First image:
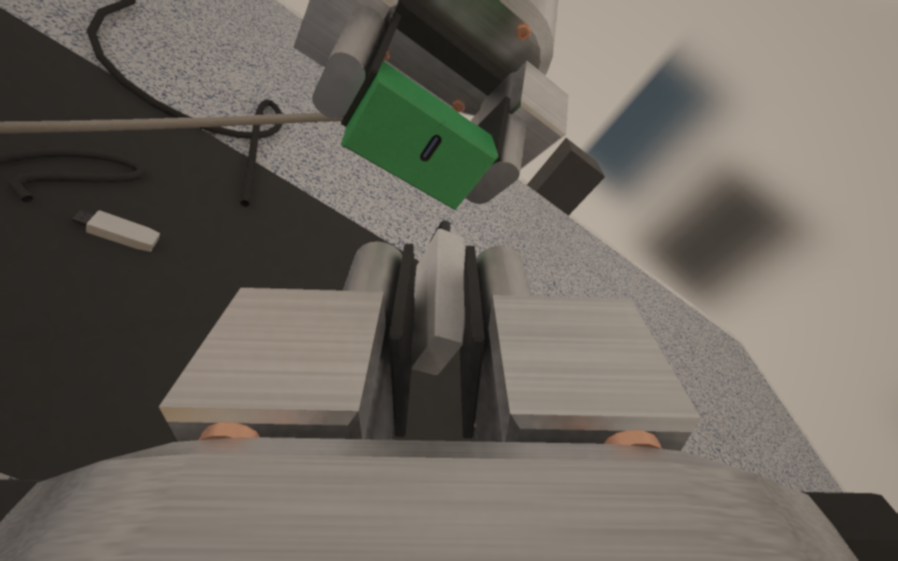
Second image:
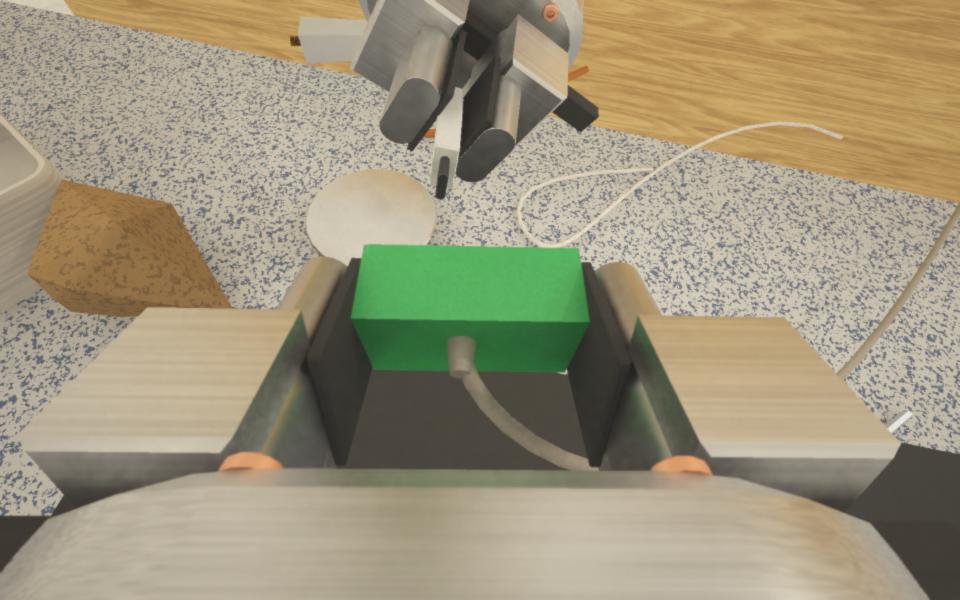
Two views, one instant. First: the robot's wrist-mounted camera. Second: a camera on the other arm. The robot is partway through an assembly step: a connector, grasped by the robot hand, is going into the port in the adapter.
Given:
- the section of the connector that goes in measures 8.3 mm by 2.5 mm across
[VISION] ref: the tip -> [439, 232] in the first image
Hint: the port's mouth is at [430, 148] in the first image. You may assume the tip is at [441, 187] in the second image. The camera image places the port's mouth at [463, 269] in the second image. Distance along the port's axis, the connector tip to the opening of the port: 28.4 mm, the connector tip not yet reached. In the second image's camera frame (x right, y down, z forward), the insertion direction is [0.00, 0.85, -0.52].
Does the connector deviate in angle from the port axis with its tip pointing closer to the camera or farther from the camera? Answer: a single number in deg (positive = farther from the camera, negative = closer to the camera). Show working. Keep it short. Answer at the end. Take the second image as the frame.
Tip at [441, 187]
30 mm back along its center line: [448, 116]
If it were straight, that would be at [446, 108]
The difference has a component of 7.3 px farther from the camera
At about 3.14 px/mm, that's 7.3 / 3.14 = 2.3 mm
Its tail end leans asin(2.3 / 30) = 4° that way, so its tip points closer to the camera
Answer: -4
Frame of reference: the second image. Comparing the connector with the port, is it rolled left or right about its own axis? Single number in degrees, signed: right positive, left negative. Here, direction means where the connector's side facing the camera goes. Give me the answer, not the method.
10
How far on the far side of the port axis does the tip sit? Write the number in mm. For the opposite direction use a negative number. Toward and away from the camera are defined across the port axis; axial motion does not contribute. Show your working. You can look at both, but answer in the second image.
The second image: tip at [441, 187], port at [463, 269]
The first image: tip at [439, 232], port at [430, 148]
Let g be the gap along the axis, d the offset away from the second image's camera, and s the offset to the right in the second image
s ≈ -5.5 mm
In the second image it looks 19.5 mm out along the axis: 0.82 g - 0.58 d - 0.02 s = 19.5
In the first image it looks 19.3 mm out along the axis: 0.41 g + 0.77 d - 0.49 s = 19.3
Solving: g = 28.3 mm, d = 6.5 mm
Answer: 6.5
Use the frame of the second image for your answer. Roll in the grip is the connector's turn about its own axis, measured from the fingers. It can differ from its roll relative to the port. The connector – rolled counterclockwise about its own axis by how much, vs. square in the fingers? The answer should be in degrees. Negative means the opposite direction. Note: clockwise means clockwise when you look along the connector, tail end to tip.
-23
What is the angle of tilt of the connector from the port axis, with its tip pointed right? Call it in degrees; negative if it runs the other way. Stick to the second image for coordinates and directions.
-1
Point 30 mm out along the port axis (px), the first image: [433, 205]
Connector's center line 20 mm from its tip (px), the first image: [438, 292]
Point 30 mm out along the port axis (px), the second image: [466, 163]
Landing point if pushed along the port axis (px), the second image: [435, 286]
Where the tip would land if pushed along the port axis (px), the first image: [436, 176]
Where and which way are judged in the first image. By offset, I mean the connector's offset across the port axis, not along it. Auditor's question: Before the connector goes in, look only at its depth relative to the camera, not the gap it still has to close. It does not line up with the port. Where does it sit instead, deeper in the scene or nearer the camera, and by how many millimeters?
Deeper in the scene, 8.5 mm
